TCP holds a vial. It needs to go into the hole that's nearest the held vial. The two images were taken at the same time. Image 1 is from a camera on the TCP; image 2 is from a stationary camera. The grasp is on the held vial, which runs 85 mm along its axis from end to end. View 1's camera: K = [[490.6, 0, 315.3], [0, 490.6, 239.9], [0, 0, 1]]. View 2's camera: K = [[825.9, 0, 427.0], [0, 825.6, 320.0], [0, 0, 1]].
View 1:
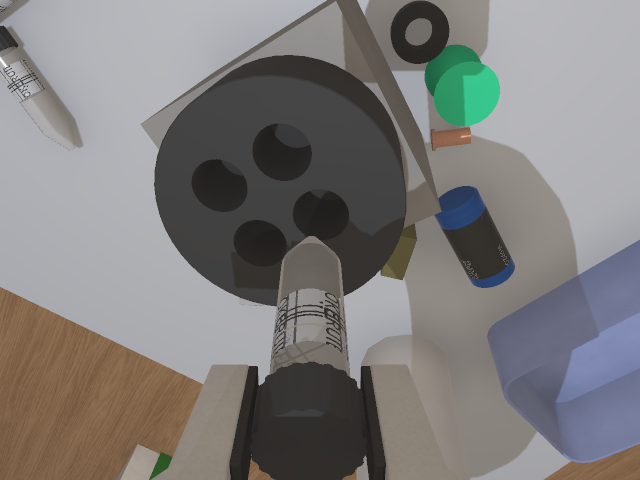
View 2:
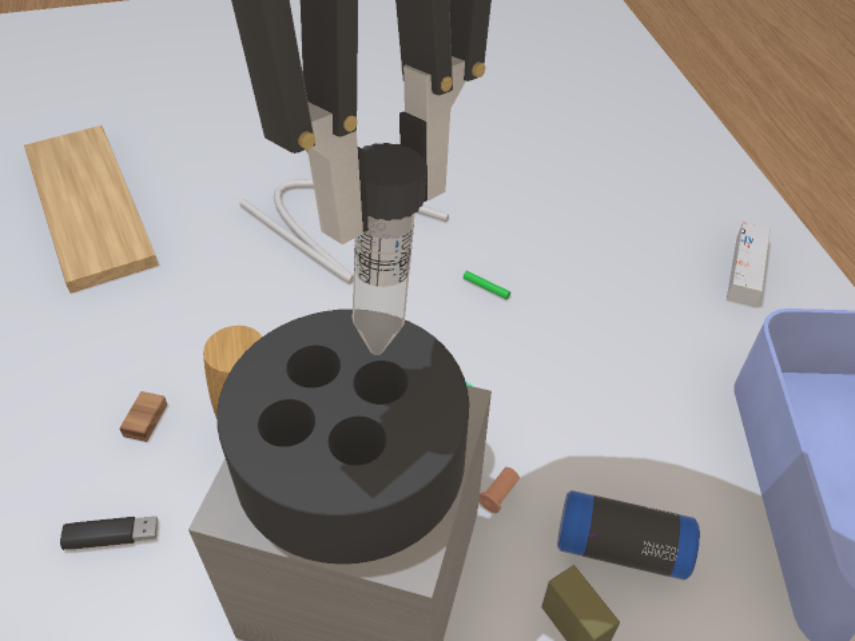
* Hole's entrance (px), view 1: (320, 215)
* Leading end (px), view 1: (311, 241)
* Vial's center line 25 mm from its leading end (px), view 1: (311, 282)
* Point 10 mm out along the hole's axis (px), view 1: (318, 227)
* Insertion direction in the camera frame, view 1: [0.11, -0.50, 0.86]
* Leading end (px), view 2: (376, 350)
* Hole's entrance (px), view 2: (380, 382)
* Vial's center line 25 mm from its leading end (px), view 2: (379, 303)
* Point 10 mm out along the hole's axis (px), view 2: (380, 366)
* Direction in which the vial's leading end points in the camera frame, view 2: [-0.09, 0.71, 0.70]
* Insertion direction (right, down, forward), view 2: [-0.01, 0.66, 0.75]
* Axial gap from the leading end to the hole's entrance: 21.0 mm
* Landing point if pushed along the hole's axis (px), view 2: (378, 383)
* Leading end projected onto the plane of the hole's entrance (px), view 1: (317, 215)
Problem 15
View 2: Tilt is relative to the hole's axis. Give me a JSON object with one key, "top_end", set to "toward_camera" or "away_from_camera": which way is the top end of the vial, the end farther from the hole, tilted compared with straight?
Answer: {"top_end": "away_from_camera"}
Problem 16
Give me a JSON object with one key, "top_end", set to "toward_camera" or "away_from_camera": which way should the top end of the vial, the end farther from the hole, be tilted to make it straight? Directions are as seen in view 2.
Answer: {"top_end": "toward_camera"}
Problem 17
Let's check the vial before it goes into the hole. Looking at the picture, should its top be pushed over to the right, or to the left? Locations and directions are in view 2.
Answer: Left
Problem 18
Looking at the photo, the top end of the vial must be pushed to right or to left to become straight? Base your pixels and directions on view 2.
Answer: left
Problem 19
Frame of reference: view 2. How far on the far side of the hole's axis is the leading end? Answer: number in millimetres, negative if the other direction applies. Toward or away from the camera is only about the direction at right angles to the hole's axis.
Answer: -0.7
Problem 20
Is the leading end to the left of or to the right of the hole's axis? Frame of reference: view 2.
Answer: Left
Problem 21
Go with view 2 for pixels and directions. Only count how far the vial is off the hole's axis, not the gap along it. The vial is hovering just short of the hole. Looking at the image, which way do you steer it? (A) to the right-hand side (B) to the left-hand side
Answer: A
